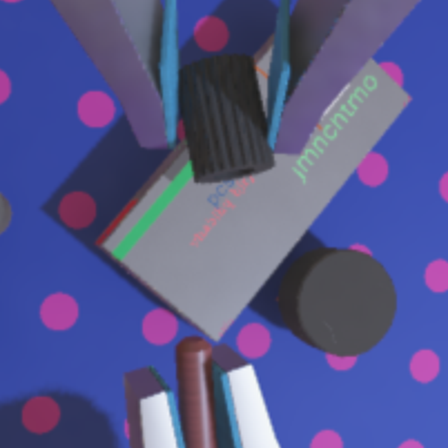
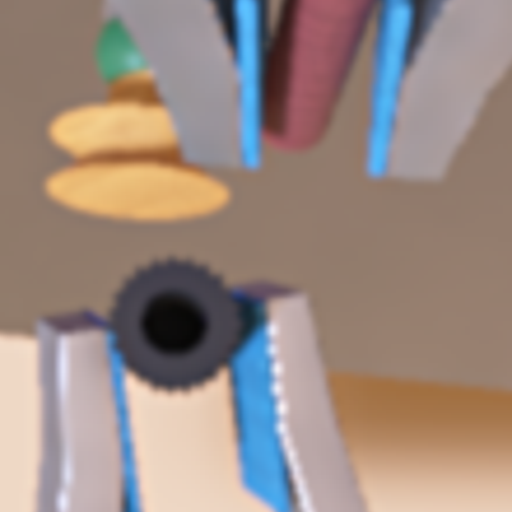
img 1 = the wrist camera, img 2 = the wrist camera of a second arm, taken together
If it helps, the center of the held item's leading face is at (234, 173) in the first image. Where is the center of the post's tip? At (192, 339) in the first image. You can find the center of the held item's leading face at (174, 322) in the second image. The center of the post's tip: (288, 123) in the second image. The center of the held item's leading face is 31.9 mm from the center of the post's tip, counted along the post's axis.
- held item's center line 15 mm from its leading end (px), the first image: (218, 92)
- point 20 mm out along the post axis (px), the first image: (186, 237)
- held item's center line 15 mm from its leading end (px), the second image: (175, 333)
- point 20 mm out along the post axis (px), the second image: (259, 212)
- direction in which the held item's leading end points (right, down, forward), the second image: [0.08, -0.10, -0.99]
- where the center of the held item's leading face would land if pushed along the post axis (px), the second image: (202, 202)
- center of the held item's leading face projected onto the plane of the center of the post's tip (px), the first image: (243, 347)
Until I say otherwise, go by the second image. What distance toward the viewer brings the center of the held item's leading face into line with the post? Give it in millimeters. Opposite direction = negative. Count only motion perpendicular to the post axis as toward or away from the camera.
-10.0
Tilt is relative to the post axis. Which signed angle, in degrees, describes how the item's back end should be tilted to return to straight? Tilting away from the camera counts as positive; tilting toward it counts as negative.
-16°
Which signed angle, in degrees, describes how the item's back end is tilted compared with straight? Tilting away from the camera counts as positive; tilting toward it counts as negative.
+16°
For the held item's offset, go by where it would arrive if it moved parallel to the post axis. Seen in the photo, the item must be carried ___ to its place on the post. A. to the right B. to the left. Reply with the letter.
A
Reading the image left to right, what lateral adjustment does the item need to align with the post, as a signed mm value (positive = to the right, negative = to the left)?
+5.4 mm
